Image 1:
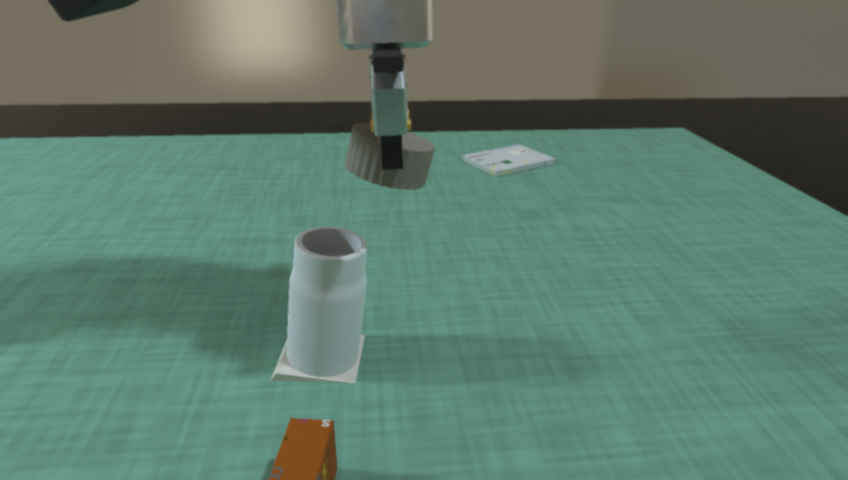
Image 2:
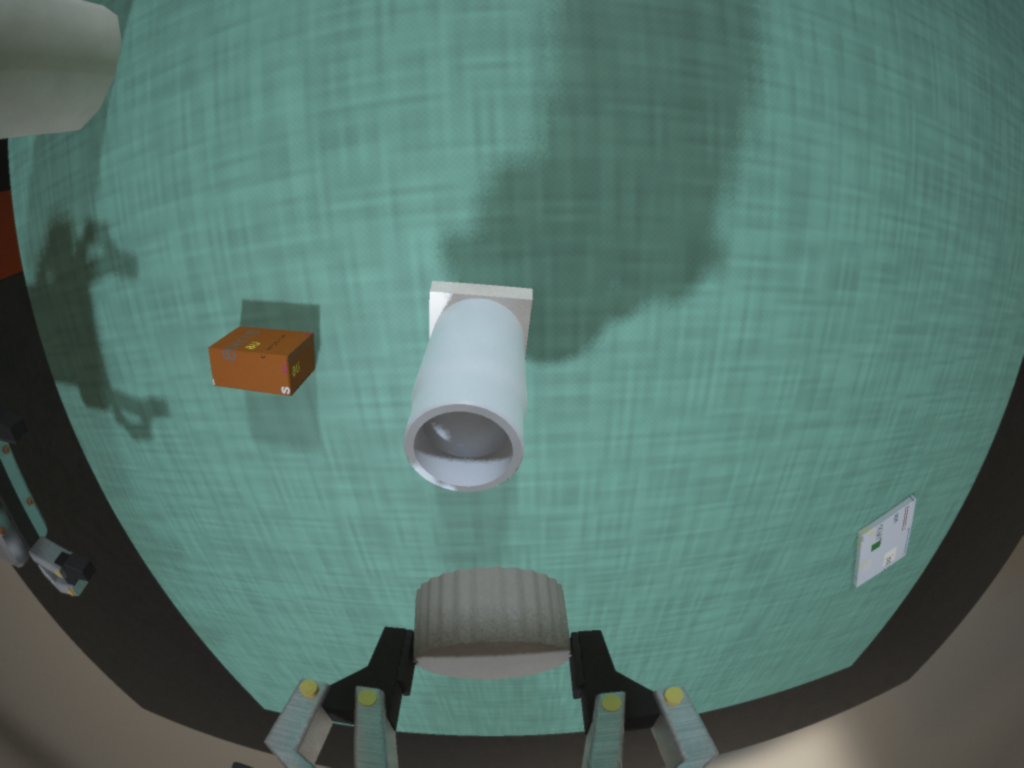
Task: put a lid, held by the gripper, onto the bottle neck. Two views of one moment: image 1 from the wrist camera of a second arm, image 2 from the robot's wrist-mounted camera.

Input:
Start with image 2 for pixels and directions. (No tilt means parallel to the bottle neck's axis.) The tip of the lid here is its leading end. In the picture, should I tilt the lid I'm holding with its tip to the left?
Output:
No
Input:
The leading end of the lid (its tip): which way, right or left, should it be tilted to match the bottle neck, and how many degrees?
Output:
Right, 4°
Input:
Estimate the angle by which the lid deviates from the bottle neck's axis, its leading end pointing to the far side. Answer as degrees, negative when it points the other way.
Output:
-7
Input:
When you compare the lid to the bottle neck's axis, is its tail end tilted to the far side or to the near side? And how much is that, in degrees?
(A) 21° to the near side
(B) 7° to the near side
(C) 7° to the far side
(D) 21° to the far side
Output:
C
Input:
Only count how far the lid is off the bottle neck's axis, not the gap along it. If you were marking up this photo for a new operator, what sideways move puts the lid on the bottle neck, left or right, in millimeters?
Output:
Left, 11.1 mm
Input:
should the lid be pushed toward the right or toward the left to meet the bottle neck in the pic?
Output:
toward the left
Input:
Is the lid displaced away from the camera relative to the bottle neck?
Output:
Yes
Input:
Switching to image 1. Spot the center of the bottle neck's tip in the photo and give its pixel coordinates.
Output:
(331, 241)
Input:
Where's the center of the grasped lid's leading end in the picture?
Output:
(385, 173)
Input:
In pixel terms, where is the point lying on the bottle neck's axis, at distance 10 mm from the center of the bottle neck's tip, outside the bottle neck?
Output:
(332, 224)
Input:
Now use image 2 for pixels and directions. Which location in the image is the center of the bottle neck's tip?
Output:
(462, 451)
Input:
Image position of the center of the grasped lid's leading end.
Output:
(489, 598)
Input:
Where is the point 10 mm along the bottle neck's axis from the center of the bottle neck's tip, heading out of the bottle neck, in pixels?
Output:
(460, 474)
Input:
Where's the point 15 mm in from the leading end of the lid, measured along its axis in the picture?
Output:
(491, 647)
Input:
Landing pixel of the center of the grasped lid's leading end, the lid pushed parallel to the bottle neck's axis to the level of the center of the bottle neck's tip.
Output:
(493, 503)
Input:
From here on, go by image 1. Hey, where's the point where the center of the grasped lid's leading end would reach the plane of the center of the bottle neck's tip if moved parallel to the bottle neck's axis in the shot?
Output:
(377, 238)
